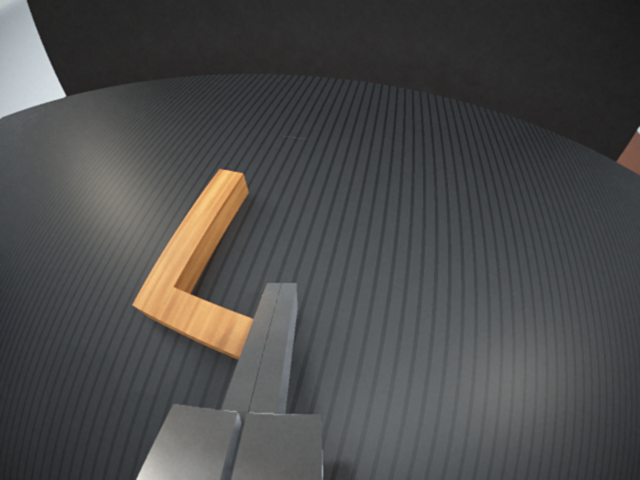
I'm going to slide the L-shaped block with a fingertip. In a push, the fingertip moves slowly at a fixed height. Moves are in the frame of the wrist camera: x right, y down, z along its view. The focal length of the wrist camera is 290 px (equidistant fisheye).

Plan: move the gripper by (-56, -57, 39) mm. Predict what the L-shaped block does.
It slides, and turns counterclockwise by about 20° (seen from above).

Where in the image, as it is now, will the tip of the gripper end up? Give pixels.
(206, 196)

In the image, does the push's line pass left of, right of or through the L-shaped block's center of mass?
Right of it

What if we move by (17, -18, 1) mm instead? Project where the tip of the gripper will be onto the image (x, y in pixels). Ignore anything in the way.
(316, 259)
